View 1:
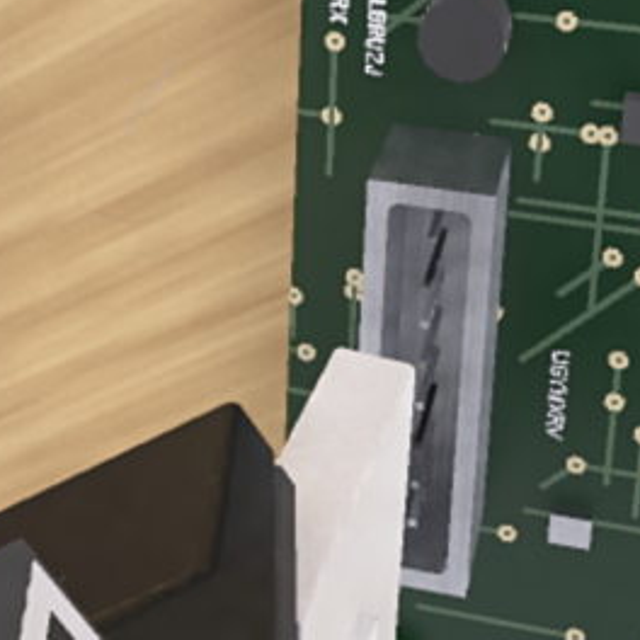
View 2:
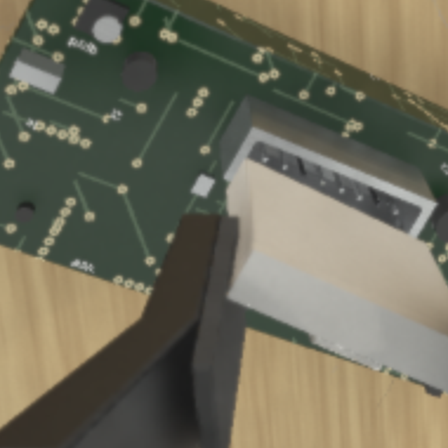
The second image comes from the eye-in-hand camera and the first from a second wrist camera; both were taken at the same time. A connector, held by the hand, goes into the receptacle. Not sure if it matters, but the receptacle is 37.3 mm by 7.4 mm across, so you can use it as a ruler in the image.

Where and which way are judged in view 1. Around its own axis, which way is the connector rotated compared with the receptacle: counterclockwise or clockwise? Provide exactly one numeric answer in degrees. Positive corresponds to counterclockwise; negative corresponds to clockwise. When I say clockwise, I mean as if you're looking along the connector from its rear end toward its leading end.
-1
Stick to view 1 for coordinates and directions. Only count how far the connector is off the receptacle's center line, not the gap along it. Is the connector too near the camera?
No
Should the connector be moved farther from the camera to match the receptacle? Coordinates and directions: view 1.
No
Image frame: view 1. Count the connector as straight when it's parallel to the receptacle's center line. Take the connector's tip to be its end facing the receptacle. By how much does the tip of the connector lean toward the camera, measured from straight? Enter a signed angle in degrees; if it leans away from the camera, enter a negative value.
6°
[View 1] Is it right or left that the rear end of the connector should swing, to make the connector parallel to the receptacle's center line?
right
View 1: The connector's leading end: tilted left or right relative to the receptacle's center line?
right
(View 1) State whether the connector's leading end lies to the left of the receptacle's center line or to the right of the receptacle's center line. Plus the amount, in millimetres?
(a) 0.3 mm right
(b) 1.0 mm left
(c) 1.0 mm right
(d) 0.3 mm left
b
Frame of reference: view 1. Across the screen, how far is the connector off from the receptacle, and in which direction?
1.0 mm to the left
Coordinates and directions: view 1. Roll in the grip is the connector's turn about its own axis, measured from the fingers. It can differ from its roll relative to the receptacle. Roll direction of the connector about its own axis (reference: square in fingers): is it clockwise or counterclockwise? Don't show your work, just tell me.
clockwise
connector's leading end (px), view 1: (363, 535)
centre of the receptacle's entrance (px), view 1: (418, 394)
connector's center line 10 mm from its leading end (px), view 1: (327, 620)
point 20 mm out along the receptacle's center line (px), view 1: (377, 531)
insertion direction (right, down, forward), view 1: [0.24, -0.27, 0.93]
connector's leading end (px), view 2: (328, 218)
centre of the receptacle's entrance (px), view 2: (333, 191)
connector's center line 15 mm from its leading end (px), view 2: (344, 267)
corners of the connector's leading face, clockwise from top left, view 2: (245, 156), (427, 243), (408, 276), (225, 191)
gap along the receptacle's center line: 14.0 mm
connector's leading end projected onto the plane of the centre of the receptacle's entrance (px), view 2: (315, 172)
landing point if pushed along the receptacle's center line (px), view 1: (393, 441)
